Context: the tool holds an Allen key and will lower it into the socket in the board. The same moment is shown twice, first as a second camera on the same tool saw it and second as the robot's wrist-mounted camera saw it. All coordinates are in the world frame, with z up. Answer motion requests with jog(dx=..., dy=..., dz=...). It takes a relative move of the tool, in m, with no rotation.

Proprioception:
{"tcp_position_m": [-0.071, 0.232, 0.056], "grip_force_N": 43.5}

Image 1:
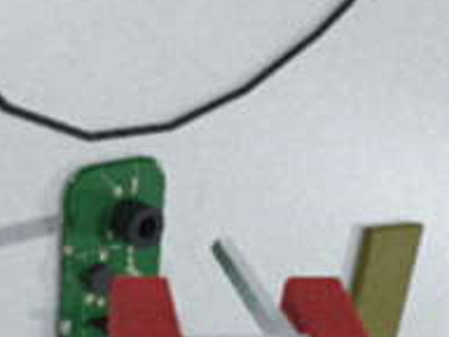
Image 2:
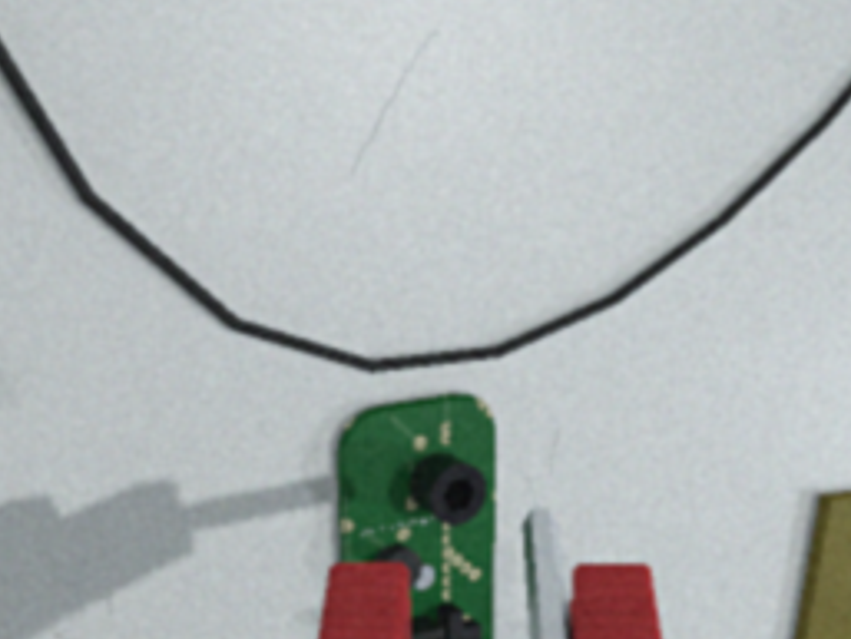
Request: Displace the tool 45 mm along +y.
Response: jog(dx=0.000, dy=0.045, dz=0.000)

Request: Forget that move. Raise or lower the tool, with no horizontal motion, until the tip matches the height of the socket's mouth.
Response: jog(dx=0.000, dy=0.000, dz=-0.023)

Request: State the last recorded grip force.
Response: 43.5 N
